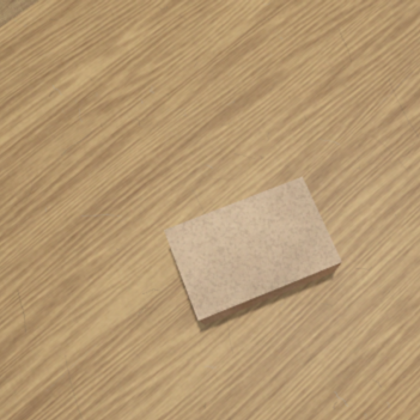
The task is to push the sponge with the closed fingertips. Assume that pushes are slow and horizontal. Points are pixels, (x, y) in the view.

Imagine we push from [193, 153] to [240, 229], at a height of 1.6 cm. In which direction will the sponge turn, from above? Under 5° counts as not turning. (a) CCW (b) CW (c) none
c
